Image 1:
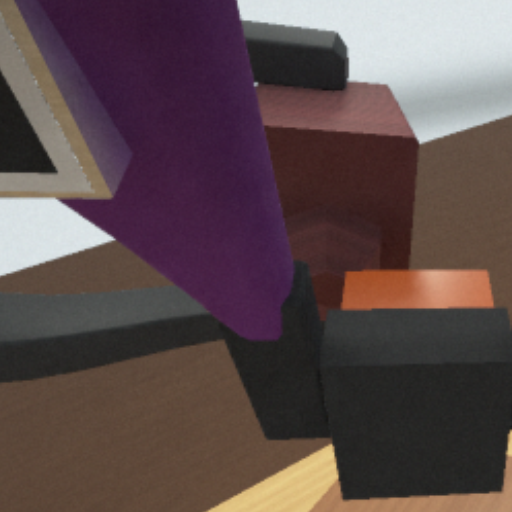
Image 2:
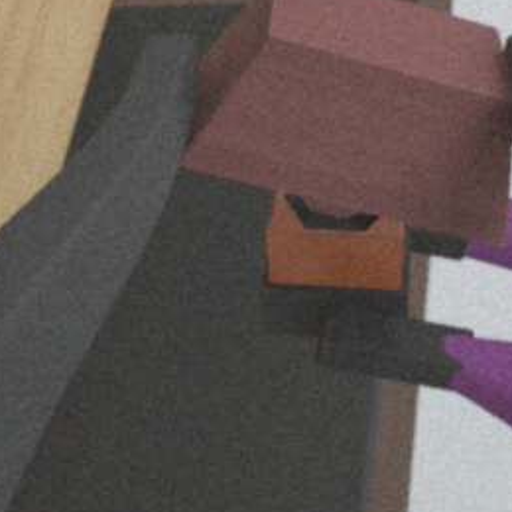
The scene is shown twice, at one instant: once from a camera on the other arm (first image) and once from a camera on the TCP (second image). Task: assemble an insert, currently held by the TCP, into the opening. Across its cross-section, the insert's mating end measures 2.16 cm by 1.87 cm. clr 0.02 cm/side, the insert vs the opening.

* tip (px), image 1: (328, 290)
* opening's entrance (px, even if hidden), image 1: (419, 330)
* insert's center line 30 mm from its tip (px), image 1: (333, 174)
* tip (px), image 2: (326, 195)
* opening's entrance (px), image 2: (339, 197)
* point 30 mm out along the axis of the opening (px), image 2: (338, 62)
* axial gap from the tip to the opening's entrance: 13 mm
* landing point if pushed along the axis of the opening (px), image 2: (327, 255)
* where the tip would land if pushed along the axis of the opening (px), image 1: (320, 336)
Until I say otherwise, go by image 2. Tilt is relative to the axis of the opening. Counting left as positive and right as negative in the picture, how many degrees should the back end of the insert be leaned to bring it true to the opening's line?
18°
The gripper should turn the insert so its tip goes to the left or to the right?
So the tip goes to the right.
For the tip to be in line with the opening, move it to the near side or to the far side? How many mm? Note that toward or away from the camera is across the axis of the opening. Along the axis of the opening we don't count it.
far side, 16 mm
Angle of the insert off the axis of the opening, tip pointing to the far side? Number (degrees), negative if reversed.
3
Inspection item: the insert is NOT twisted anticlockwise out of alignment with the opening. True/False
False
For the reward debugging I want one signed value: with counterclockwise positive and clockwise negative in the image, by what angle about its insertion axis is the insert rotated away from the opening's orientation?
4°
